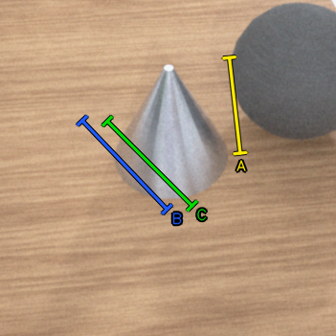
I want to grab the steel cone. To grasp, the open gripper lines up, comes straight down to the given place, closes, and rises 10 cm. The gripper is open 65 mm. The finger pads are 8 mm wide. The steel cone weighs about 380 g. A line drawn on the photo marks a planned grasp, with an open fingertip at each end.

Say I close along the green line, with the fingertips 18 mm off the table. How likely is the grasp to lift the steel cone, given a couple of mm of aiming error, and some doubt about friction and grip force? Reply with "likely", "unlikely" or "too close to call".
unlikely
